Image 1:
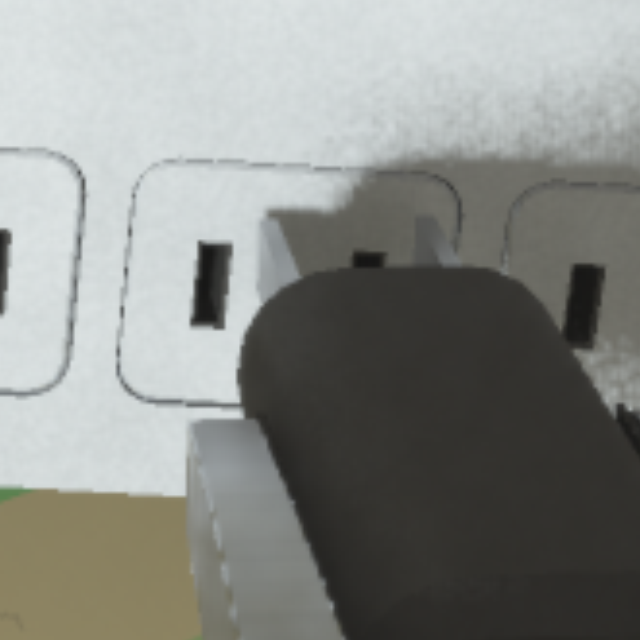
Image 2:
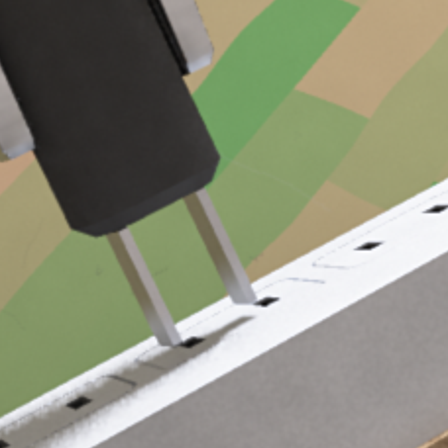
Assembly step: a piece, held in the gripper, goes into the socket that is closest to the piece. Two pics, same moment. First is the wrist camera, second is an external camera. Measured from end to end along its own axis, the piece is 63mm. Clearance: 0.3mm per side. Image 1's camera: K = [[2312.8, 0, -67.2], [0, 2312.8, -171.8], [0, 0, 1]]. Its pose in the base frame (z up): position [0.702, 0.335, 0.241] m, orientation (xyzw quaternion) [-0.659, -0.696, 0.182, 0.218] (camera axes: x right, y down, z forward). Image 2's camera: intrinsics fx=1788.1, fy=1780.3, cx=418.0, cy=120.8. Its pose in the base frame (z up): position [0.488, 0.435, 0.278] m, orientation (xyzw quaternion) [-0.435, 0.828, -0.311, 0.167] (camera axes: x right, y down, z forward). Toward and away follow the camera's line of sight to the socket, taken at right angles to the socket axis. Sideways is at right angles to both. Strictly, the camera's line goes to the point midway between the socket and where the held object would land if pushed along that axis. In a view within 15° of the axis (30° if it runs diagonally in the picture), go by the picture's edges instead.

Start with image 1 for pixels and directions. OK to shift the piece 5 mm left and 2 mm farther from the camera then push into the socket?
No. Twist the piece 5 degrees clockwise, as seen from its back end. Then make that move, and slide it straight in.
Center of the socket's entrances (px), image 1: (288, 289)
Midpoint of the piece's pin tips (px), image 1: (344, 251)
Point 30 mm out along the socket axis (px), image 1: (359, 473)
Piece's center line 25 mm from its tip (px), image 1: (410, 397)
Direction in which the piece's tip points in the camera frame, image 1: [-0.02, -0.23, 0.97]
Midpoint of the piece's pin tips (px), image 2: (209, 324)
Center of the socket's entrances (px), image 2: (228, 321)
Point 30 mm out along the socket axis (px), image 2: (140, 137)
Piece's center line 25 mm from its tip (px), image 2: (134, 167)
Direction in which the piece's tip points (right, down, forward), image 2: [0.41, 0.90, 0.12]
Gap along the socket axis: 2 mm
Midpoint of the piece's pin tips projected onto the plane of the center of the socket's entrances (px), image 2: (215, 335)
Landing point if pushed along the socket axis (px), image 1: (339, 242)
